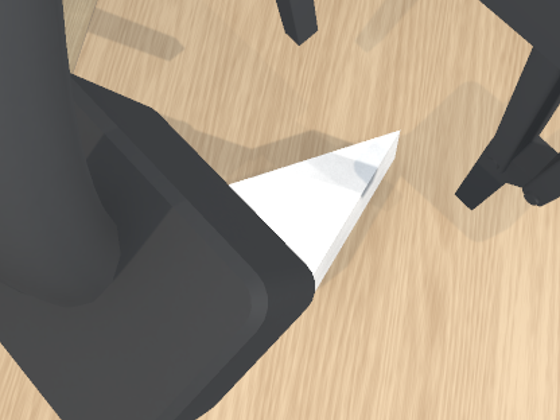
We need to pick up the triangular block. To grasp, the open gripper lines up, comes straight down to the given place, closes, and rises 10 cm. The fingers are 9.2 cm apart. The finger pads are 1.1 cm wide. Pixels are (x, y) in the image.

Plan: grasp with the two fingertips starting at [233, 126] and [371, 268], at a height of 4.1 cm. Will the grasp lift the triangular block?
No.
